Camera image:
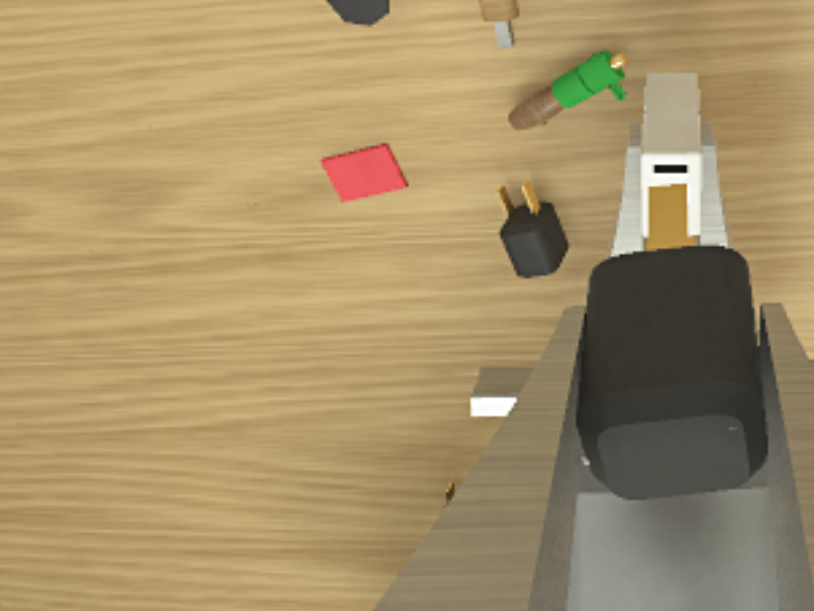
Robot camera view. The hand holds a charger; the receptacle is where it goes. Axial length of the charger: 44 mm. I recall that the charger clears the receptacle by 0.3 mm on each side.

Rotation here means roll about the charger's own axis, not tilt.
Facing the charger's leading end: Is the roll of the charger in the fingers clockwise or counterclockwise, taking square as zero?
Clockwise

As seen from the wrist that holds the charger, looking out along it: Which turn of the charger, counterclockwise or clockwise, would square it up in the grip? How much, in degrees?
Clockwise, 7°
